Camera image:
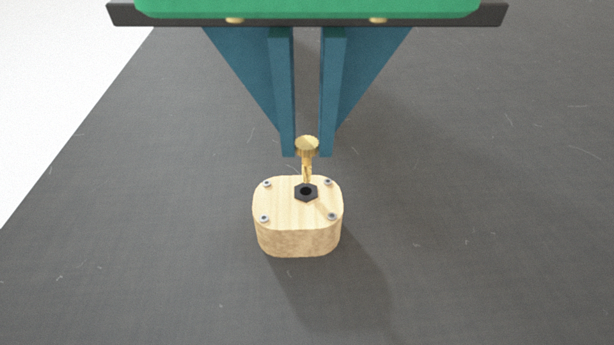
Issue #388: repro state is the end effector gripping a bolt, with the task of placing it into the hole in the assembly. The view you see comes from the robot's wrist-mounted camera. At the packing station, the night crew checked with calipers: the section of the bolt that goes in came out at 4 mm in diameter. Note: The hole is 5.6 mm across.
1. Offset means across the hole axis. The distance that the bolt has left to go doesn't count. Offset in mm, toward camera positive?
-2 mm

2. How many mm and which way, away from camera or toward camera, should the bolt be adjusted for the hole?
2 mm toward the camera.
